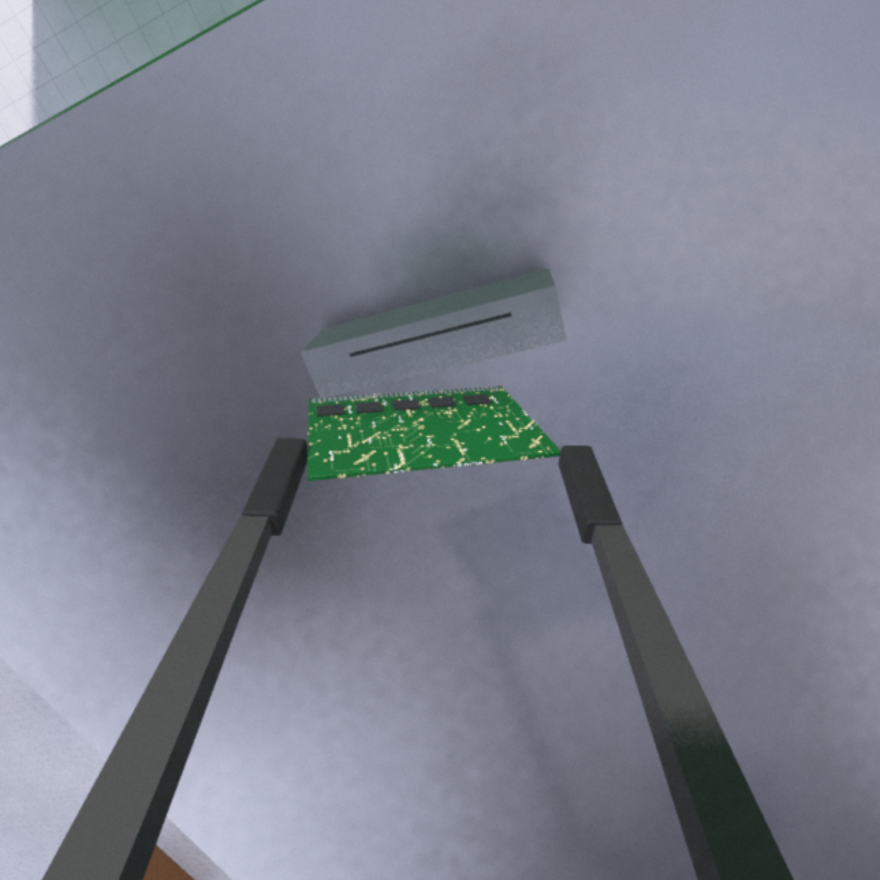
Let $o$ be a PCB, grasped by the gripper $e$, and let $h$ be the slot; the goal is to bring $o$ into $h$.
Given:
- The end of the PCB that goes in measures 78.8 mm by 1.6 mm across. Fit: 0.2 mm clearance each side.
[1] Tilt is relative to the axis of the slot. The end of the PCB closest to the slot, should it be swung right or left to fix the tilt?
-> It should be swung right.
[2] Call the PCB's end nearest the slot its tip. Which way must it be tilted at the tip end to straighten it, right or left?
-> right
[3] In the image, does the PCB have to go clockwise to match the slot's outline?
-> No.
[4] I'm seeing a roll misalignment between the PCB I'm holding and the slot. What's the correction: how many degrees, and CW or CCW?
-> 18° CCW
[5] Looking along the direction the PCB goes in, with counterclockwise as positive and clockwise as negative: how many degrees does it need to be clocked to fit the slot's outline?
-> 18°
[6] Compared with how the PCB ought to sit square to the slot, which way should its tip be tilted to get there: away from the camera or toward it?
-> Toward it
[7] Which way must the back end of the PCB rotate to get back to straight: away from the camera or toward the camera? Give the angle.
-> Away from the camera, 10°
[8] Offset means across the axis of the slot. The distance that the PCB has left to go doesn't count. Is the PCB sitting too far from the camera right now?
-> Yes
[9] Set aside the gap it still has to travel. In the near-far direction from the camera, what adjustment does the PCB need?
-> Move it nearer the camera.
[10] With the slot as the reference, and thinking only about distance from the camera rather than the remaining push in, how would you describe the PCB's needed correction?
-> Closer to the camera
